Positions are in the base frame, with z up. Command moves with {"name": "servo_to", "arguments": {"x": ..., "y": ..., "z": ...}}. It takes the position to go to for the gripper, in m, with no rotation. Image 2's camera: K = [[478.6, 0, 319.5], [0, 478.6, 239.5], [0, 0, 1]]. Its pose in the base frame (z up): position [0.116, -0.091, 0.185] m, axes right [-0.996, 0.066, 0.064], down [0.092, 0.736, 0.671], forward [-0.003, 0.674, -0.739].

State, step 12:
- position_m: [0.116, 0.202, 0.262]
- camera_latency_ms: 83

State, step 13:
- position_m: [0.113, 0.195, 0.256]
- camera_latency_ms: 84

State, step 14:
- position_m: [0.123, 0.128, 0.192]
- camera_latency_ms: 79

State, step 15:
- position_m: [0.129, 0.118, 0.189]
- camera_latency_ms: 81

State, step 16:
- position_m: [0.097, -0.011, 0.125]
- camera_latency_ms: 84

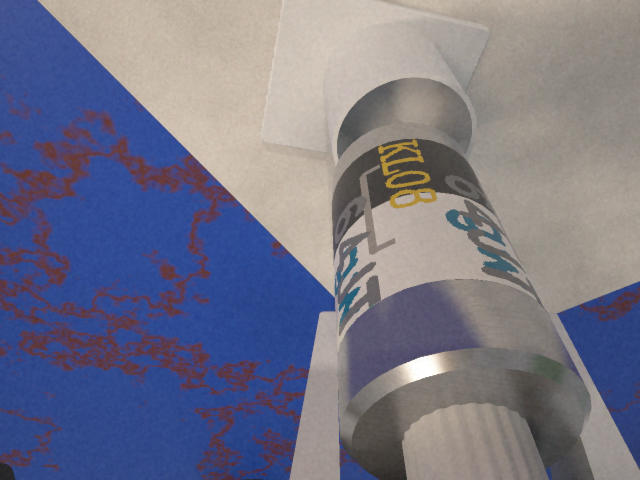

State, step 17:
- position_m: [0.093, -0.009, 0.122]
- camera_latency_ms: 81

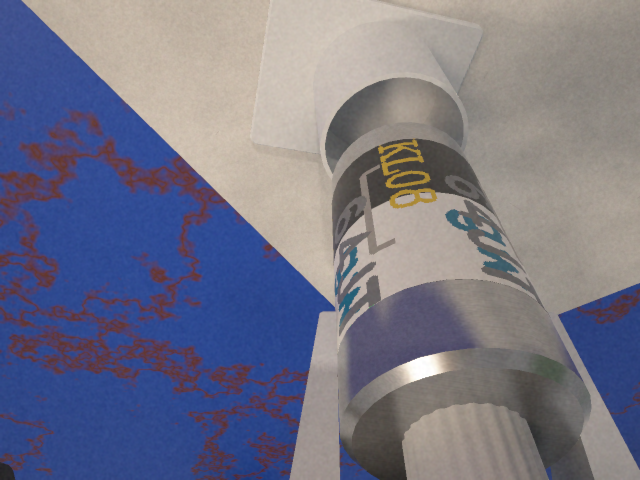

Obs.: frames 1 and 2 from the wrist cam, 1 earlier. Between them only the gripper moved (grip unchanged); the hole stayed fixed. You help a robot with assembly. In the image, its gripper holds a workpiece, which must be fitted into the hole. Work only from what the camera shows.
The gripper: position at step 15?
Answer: [0.129, 0.118, 0.189]
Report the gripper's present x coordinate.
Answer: 0.093 m
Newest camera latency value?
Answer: 81 ms
